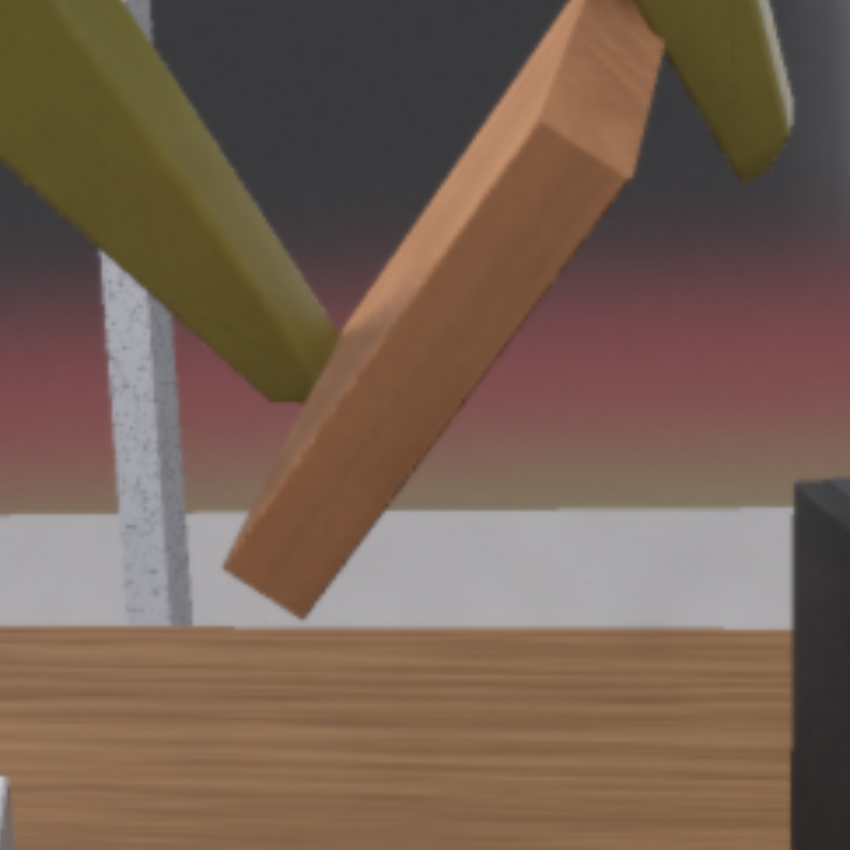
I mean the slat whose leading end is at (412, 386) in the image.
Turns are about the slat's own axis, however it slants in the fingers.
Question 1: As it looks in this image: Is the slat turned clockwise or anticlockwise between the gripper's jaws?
Anticlockwise

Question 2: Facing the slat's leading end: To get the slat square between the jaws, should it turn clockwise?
Yes

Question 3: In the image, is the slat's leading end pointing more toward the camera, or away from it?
Toward

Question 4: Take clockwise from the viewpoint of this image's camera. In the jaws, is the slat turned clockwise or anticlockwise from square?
Anticlockwise

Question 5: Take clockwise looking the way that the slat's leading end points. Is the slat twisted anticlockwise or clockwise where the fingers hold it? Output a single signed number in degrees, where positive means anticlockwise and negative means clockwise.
-26
